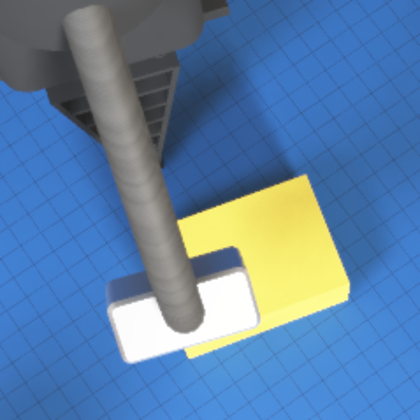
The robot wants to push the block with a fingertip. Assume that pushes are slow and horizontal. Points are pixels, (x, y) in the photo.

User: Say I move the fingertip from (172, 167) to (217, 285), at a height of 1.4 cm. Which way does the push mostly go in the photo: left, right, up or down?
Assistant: down

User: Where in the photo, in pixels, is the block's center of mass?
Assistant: (247, 267)

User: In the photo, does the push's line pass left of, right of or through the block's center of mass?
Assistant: Left of it

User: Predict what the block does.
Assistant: It slides, and turns counterclockwise by about 30° (seen from above).
